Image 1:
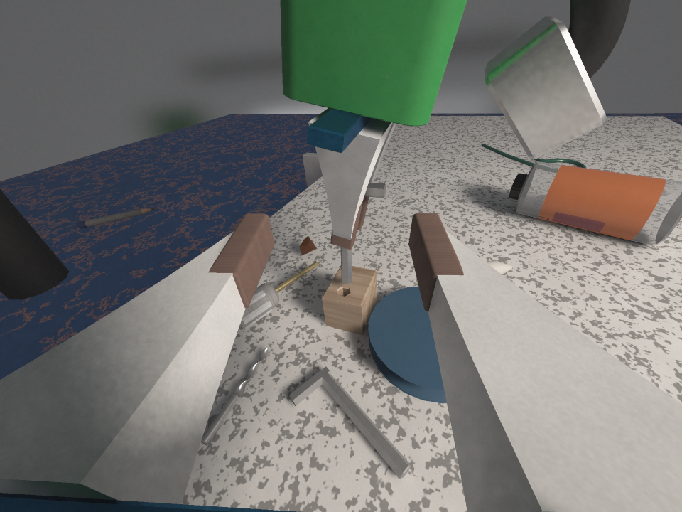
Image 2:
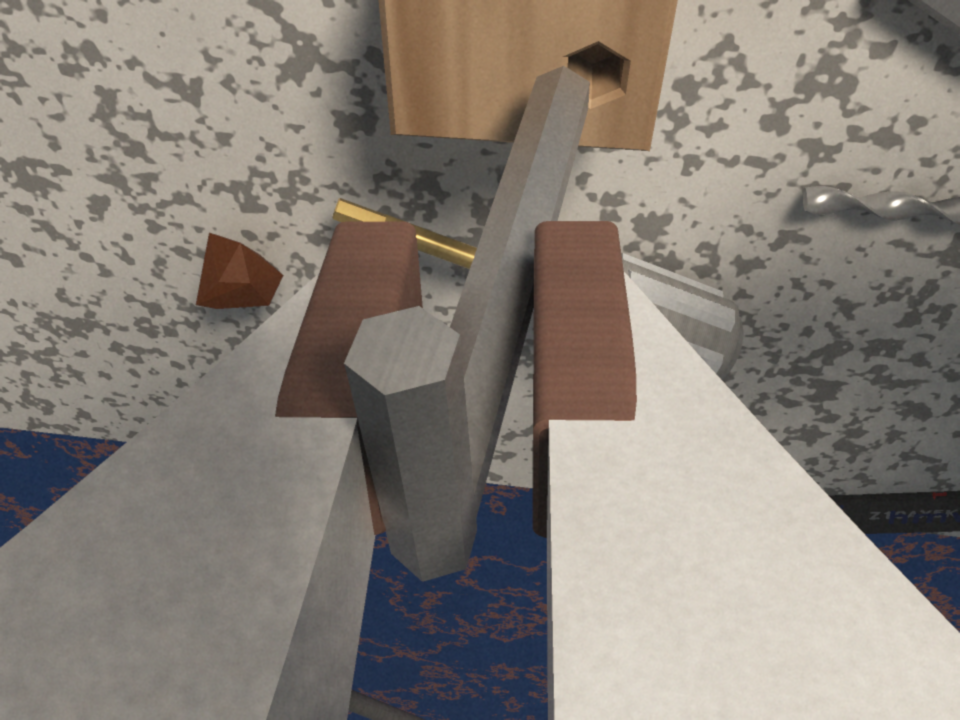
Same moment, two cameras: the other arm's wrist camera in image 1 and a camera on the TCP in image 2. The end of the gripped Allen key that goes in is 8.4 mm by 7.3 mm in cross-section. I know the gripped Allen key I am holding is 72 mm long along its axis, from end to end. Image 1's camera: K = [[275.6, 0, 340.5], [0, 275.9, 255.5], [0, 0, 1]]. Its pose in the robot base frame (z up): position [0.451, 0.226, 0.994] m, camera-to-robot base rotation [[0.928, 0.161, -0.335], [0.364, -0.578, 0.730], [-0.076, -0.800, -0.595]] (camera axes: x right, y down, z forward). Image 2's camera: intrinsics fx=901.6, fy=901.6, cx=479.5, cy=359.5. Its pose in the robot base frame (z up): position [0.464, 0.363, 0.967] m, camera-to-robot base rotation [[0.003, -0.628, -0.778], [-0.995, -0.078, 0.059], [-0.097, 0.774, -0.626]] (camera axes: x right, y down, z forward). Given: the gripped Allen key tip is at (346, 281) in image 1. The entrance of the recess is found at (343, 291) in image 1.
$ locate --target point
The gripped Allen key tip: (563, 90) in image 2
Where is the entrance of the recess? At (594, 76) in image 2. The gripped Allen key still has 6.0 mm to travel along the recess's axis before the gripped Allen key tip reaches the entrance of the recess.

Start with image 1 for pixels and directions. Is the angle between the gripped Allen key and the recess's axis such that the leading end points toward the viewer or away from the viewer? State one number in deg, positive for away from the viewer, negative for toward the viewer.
-7.1

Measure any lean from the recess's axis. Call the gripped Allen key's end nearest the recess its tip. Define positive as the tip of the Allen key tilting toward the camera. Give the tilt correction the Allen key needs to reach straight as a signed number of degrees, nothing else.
-7.1

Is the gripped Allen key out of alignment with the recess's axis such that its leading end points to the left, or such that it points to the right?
left

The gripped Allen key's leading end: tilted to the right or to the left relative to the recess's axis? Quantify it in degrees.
3.4° left

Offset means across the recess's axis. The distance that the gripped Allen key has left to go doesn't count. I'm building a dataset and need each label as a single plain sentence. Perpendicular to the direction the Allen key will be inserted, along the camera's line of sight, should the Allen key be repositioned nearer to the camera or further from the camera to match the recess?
It should be repositioned nearer to the camera.

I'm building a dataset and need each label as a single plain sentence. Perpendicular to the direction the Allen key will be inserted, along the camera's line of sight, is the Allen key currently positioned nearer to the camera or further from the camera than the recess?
It is positioned further from the camera.

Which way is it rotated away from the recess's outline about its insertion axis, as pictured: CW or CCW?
CCW

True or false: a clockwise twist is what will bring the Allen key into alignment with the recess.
True

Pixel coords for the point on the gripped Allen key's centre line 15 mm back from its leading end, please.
(346, 263)

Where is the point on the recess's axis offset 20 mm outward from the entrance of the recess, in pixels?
(341, 270)

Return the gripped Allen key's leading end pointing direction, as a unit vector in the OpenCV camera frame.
[0.02, 0.87, 0.49]

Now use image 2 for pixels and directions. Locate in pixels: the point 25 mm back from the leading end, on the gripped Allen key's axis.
(526, 209)

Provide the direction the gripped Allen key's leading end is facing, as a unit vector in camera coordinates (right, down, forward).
[0.23, -0.75, 0.61]

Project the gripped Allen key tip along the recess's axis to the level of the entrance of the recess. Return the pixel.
(565, 65)

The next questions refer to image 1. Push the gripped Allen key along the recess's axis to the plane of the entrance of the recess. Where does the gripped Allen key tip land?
(347, 287)

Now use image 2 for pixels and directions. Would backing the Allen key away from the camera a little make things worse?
No

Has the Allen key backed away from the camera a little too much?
No
